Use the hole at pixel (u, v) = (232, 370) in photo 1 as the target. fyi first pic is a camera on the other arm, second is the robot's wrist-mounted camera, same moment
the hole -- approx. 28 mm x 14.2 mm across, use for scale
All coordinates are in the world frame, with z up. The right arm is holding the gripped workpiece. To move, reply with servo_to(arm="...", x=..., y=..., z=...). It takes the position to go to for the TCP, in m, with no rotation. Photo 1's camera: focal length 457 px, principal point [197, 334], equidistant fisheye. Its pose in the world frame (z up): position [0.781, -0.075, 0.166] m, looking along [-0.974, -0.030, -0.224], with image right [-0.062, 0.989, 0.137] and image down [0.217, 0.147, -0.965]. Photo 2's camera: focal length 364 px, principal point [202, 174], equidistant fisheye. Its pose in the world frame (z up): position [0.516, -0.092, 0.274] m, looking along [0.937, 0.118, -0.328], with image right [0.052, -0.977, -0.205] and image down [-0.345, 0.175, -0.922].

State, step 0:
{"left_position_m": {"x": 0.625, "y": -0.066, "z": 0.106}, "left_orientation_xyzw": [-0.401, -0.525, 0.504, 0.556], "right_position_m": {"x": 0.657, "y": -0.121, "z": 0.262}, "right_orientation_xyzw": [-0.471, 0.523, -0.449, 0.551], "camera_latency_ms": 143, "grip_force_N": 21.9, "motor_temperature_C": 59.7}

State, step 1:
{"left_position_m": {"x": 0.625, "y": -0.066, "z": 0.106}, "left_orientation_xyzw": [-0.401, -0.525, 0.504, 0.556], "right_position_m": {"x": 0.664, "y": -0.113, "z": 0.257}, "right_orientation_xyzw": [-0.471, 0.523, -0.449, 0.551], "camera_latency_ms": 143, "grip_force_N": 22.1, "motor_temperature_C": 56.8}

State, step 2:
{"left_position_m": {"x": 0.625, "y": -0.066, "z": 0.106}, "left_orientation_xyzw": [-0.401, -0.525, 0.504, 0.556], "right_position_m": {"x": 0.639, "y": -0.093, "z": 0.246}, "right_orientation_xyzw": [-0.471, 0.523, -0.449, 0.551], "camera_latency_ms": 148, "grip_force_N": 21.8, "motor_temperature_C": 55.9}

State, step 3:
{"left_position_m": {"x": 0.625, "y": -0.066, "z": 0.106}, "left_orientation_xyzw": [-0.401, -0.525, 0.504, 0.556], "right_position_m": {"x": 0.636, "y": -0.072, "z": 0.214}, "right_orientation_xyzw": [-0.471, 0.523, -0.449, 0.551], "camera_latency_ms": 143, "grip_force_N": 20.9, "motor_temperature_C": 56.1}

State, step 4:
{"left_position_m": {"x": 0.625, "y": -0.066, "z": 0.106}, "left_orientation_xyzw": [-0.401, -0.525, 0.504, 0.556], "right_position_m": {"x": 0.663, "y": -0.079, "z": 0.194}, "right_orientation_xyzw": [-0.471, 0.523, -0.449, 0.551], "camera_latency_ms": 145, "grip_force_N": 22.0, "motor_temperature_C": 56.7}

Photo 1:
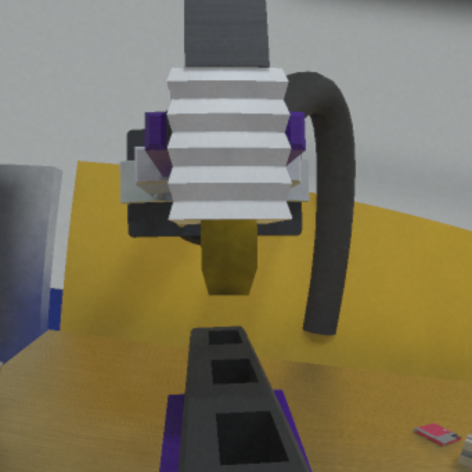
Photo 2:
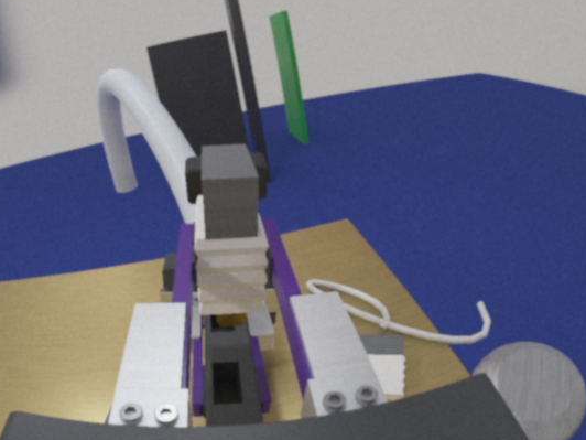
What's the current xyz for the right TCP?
{"x": 0.663, "y": -0.079, "z": 0.194}
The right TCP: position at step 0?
{"x": 0.657, "y": -0.121, "z": 0.262}
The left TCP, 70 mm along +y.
servo_to(arm="left", x=0.625, y=0.004, z=0.106)
